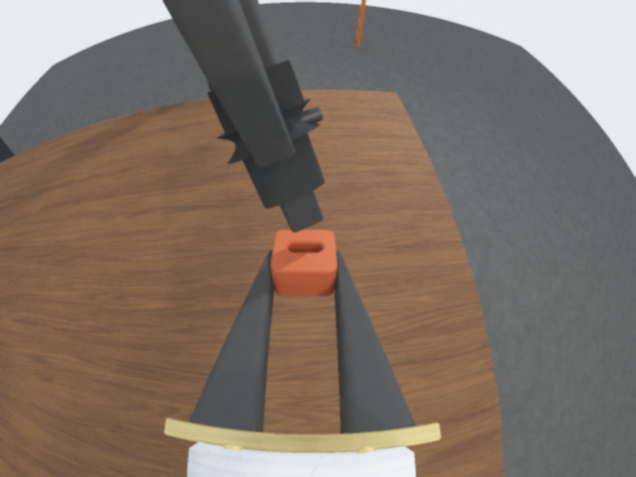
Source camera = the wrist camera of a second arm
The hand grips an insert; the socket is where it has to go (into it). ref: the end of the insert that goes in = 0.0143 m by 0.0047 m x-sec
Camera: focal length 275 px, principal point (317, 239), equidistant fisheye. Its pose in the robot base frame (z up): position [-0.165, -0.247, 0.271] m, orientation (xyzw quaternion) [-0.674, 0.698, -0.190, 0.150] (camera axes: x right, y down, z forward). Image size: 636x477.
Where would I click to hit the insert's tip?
(307, 224)
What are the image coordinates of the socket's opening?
(305, 246)
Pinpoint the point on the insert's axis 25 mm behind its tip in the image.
(284, 170)
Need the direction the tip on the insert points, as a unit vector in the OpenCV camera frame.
[0.32, 0.78, 0.54]
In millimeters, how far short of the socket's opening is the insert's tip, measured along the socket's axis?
9 mm
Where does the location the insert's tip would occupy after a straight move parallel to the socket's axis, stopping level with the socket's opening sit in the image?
(307, 239)
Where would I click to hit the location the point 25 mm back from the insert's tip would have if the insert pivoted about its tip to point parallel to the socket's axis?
(307, 171)
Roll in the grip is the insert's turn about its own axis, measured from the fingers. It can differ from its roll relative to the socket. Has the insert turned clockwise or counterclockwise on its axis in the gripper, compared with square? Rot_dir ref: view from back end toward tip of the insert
counterclockwise
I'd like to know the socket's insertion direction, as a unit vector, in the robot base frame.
[-0.31, -0.01, -0.95]
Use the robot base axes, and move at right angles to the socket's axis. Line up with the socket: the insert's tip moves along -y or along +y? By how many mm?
+y, 1 mm
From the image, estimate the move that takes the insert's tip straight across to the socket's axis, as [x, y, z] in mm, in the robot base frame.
[-3.9, 1.2, 1.3]
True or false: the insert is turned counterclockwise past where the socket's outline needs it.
True
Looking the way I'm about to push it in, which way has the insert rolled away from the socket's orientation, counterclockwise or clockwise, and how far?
Counterclockwise, 18°.
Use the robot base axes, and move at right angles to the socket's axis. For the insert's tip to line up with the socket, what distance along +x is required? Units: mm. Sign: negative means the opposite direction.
-4
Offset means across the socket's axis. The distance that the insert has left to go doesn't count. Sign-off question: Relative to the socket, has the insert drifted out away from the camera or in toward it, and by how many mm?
Out away from the camera, 4 mm
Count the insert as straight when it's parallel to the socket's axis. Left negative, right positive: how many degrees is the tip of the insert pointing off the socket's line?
19°
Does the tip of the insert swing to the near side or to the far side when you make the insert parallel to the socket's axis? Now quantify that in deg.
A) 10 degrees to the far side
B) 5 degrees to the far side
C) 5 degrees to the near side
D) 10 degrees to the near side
A
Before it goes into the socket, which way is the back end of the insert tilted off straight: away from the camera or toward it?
The back end is tilted 10° away from the camera.
